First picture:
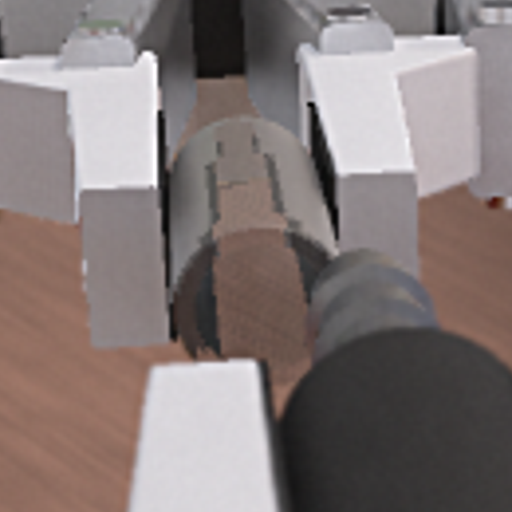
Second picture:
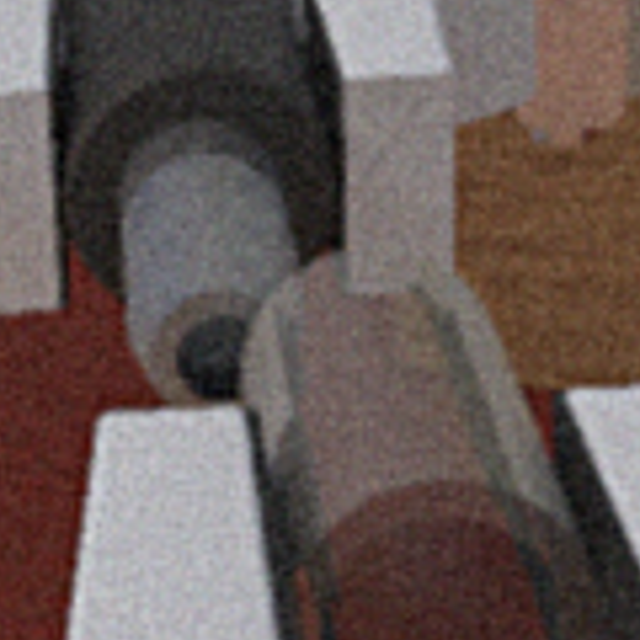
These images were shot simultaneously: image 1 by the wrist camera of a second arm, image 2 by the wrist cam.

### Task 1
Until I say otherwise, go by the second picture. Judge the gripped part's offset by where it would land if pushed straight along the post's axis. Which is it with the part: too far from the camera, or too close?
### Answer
Too far from the camera, 1.9 mm.
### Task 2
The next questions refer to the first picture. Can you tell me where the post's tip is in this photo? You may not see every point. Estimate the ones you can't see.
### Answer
[362, 297]
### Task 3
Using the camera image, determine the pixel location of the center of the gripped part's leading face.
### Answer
[261, 308]
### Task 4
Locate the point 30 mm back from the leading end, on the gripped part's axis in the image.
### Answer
[244, 191]
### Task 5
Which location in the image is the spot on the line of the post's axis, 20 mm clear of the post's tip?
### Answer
[339, 215]
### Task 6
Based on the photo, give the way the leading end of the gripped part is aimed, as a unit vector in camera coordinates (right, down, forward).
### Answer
[0.11, 0.39, -0.91]
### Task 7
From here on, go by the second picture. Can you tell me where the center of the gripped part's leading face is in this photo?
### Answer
[371, 370]
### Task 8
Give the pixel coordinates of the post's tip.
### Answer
[223, 359]
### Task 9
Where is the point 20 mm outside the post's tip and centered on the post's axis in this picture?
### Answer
[244, 516]
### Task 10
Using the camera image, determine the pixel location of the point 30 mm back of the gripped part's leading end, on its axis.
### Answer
[441, 626]
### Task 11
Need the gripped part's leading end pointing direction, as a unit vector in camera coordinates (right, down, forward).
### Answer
[-0.08, -0.37, 0.93]
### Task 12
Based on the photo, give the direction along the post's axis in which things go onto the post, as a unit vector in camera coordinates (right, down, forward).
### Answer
[-0.08, -0.37, 0.93]
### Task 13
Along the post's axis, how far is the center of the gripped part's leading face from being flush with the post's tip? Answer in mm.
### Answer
0.7 mm
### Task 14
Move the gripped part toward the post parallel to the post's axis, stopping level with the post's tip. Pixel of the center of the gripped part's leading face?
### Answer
[369, 364]
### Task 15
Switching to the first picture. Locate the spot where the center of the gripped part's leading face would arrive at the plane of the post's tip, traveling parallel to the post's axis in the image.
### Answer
[262, 312]
